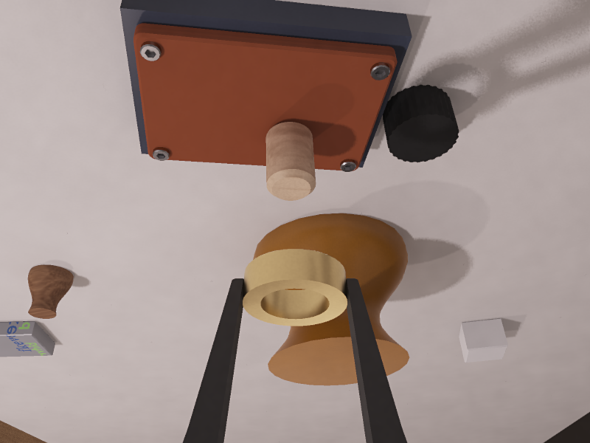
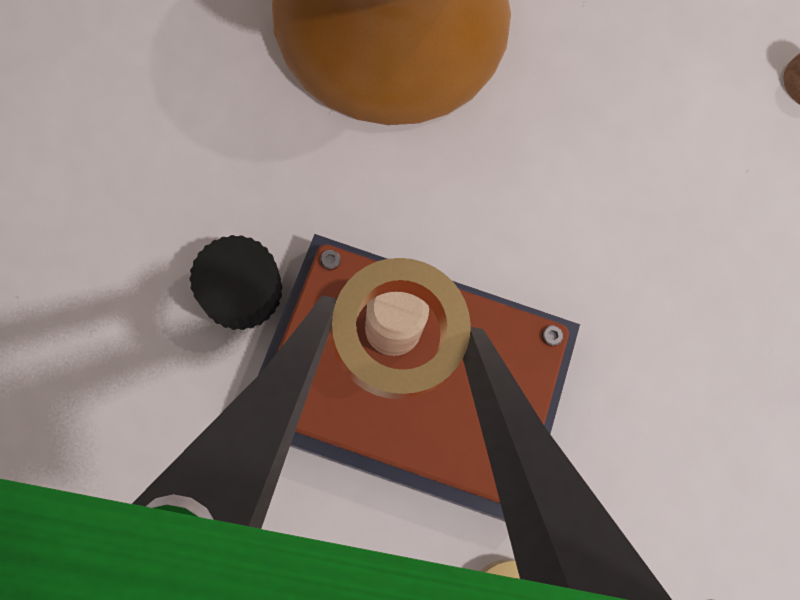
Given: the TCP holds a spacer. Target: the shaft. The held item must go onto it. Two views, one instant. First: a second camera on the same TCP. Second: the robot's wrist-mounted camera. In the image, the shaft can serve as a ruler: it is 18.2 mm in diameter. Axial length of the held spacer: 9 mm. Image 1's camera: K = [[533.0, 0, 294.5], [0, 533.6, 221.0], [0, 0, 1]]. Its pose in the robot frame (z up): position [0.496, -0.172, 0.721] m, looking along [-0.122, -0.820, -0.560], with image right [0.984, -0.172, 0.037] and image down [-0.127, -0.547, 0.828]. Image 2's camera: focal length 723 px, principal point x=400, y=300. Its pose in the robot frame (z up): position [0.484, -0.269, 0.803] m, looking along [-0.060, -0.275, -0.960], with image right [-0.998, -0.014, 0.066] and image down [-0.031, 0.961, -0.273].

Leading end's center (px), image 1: x=294, y=274
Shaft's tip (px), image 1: x=291, y=189
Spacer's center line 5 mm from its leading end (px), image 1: x=294, y=290
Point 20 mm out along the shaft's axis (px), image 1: x=293, y=235
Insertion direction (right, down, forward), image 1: [-0.04, -0.83, 0.56]
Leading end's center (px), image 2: x=397, y=333
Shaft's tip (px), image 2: x=398, y=307
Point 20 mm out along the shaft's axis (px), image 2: x=403, y=287
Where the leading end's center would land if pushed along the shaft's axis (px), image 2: x=387, y=370
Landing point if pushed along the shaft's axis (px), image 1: x=289, y=155
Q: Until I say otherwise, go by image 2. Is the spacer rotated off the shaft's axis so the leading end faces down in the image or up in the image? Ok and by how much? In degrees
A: Up, 1.1°
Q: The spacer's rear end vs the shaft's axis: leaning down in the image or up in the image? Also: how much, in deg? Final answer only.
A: Down, 1.1°
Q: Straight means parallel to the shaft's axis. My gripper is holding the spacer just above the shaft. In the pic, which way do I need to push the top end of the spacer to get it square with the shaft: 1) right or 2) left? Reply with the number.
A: 2
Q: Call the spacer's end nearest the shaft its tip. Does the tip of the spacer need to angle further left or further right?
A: Further right
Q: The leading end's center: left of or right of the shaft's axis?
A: Left
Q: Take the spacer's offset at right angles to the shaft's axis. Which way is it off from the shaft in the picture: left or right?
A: Left
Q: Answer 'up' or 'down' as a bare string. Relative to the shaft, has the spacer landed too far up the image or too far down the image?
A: down
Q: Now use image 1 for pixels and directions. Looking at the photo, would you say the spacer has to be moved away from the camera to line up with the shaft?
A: Yes
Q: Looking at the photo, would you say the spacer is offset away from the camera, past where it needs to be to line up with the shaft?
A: No
